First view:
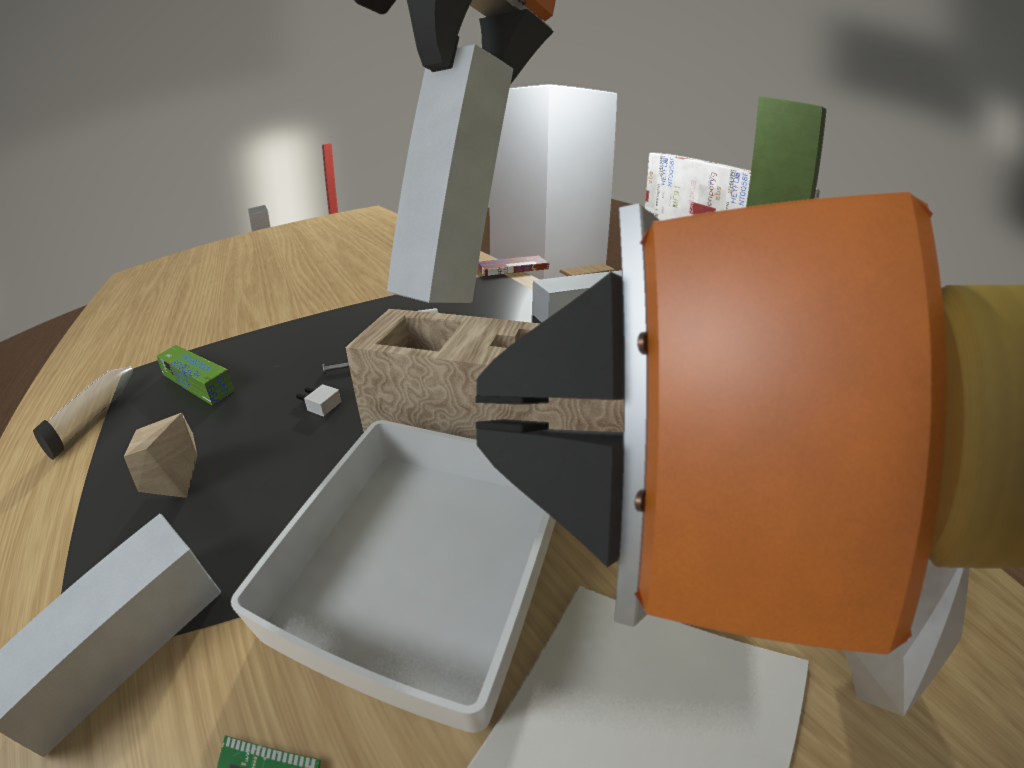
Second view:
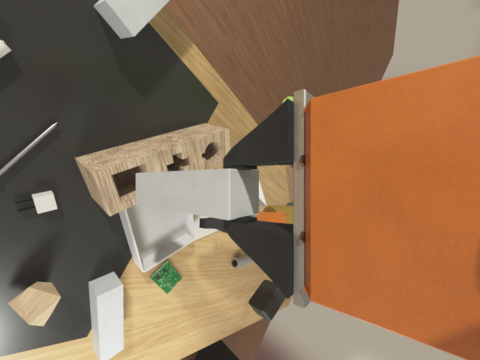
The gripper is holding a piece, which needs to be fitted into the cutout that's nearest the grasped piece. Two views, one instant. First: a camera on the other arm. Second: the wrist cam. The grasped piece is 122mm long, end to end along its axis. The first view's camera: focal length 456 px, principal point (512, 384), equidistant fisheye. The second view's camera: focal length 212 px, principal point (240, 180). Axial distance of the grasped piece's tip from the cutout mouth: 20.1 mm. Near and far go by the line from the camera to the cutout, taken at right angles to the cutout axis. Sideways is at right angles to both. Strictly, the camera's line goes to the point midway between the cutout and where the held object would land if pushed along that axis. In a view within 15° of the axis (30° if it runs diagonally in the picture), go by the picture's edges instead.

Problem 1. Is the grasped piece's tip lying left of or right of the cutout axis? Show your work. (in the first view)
Tip at (429, 297), cutout at (420, 332)
Gap along the axis ≈ 20.1 mm
Pushed straight in, it lands at (432, 334)
Its miss has a component of 11.9 px right
Scale that way ≈ 1.96 px/mm
Offset = 11.9 / 1.96 = 6.1 mm
Answer: Right

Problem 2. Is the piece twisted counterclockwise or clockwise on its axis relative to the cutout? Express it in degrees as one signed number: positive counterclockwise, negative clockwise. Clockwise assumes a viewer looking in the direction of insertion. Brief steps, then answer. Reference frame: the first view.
Across its tip, its midline runs from (410, 292) to (450, 302)
Matched to the cutout, that would run from (403, 292) to (457, 302)
So it's rolled about 23° clockwise
Answer: -23

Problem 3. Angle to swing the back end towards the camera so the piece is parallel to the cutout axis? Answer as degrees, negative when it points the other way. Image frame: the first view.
14

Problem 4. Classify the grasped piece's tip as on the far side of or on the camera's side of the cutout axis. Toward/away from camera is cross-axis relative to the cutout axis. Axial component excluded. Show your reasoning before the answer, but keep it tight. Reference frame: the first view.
The first view: tip at (429, 297), cutout at (420, 332)
The second view: tip at (150, 188), cutout at (134, 183)
Let g be the gap along the axis, d the offset away from the first view's camera, and s the offset to the right in the first view
s ≈ 6.1 mm
In the first view it looks 16.3 mm out along the axis: 0.9 g + 0.43 d - 0.01 s = 16.3
In the second view it looks 14.5 mm out along the axis: 0.52 g - 0.85 d + 0.09 s = 14.5
Solving: g = 20.1 mm, d = -4.1 mm
Answer: Camera's side

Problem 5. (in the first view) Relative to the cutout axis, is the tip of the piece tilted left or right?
Left

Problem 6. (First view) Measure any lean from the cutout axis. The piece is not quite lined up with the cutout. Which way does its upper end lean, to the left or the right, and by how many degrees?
To the right, 12°
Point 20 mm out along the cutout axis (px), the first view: (417, 295)
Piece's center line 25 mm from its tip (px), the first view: (436, 246)
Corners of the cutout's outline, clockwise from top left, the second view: (112, 175), (145, 163), (152, 190), (122, 204)
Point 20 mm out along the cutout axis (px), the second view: (143, 190)
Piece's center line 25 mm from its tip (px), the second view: (163, 189)
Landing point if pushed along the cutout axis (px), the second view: (141, 181)

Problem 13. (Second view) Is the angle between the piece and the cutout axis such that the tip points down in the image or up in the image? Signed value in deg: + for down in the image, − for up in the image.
14
